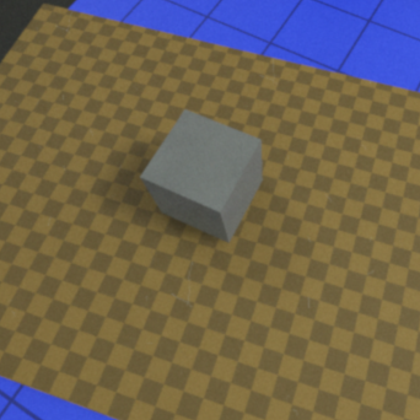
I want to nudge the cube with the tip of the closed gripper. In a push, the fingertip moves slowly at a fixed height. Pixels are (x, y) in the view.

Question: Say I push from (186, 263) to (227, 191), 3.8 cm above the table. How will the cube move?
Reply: It slides, and turns counterclockwise by about 25° (seen from above).
